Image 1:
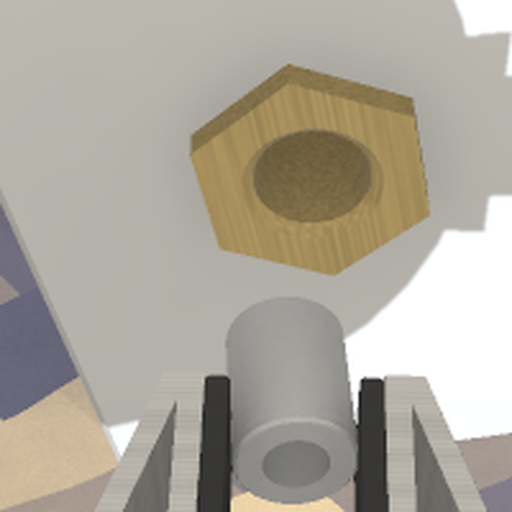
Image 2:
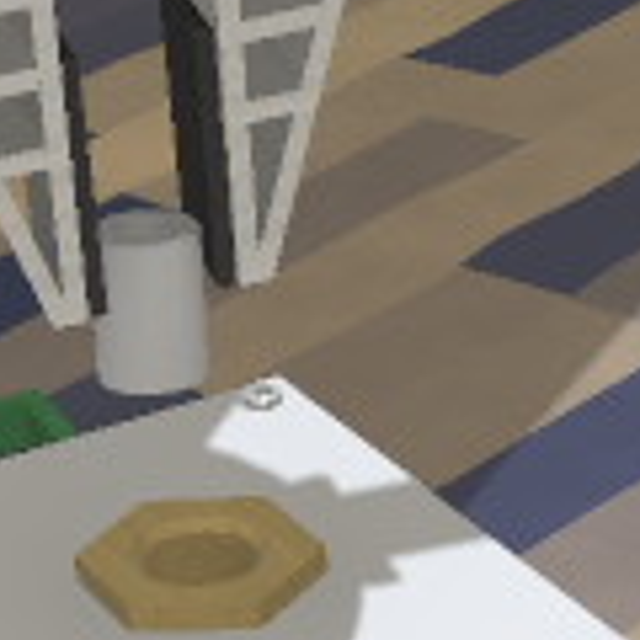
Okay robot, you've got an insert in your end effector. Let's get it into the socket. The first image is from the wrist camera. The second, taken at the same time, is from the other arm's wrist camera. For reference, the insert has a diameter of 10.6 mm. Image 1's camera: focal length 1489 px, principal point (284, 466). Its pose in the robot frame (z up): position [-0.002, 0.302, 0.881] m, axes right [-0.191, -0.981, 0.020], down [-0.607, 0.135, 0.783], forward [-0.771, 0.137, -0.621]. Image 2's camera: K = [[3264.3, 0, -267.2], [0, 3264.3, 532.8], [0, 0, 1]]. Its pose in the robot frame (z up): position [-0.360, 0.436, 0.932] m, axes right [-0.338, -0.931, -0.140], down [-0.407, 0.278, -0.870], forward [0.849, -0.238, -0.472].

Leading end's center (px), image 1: (284, 341)
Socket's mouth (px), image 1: (312, 186)
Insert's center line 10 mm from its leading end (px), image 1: (292, 420)
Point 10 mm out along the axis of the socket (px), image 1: (316, 256)
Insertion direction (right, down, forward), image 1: [-0.02, -0.78, 0.62]
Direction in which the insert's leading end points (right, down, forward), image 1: [-0.06, -0.73, 0.68]
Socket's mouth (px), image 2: (199, 550)
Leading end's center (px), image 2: (152, 373)
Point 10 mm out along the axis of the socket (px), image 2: (191, 462)
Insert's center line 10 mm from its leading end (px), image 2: (146, 277)
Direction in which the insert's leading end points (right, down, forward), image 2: [0.11, 0.91, 0.40]
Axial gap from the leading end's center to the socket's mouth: 0.0206 m
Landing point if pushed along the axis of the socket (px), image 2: (169, 557)
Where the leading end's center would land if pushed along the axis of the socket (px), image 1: (280, 188)

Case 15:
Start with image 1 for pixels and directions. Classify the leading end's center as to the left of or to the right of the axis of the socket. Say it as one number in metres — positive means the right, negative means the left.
-0.0032

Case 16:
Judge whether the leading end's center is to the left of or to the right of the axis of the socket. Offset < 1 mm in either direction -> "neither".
Left

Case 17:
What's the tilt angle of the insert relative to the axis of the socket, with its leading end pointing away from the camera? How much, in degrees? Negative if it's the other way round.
4

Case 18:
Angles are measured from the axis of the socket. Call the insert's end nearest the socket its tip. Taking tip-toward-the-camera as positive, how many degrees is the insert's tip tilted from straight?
-4 degrees

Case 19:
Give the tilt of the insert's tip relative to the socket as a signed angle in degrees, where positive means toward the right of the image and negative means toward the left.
-3°

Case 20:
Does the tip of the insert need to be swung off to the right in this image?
Yes.

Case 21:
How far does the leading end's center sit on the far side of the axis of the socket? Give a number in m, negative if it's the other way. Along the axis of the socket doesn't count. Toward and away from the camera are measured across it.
0.0001
